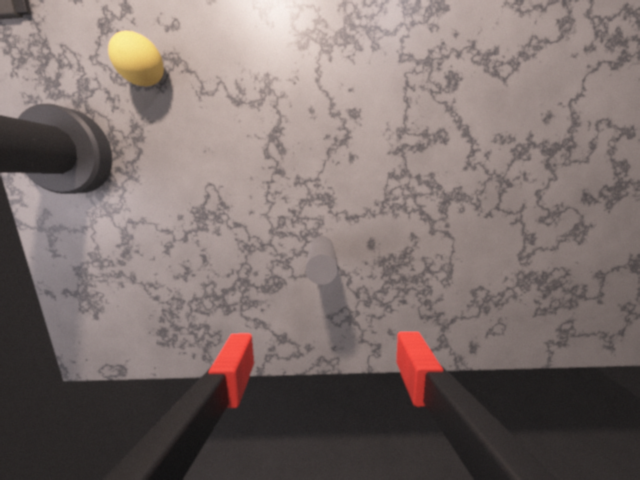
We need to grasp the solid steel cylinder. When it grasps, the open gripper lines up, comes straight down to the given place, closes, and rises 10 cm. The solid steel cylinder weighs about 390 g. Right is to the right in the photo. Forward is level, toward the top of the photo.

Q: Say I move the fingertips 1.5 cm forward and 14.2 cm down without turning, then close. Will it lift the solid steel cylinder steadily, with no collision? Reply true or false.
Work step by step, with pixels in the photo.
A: Open fingertips: (289, 248) and (358, 247)
Their height above the table: 4.1 cm
Way in: clear.
The fingers overlap it by 3.9 cm from their tips.
Width at the pads: 2.7 cm
Once gripped, the pads press on it about 10° from head-on.
Weight: about 390 g
Center of mass: (321, 256), 1.0 cm horizontally from the middle of where it's gripped
The pads can hold that.
Answer: true
